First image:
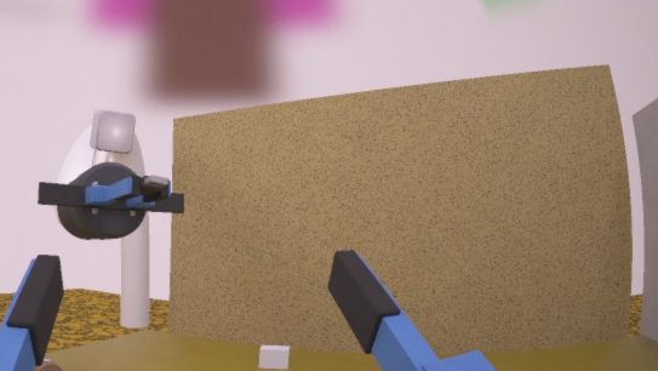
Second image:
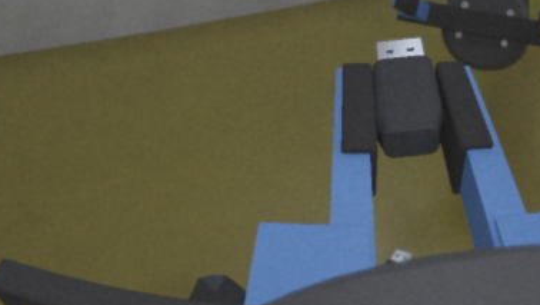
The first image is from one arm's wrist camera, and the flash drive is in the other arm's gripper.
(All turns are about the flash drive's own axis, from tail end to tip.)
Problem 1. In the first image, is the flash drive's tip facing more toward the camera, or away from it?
toward
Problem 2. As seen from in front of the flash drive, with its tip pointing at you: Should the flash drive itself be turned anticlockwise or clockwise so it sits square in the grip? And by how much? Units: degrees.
7 degrees anticlockwise
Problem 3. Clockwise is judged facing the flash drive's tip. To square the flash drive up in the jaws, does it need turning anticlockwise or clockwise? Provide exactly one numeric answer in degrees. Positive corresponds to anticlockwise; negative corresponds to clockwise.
7
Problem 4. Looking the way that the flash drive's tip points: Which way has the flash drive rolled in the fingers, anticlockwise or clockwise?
anticlockwise
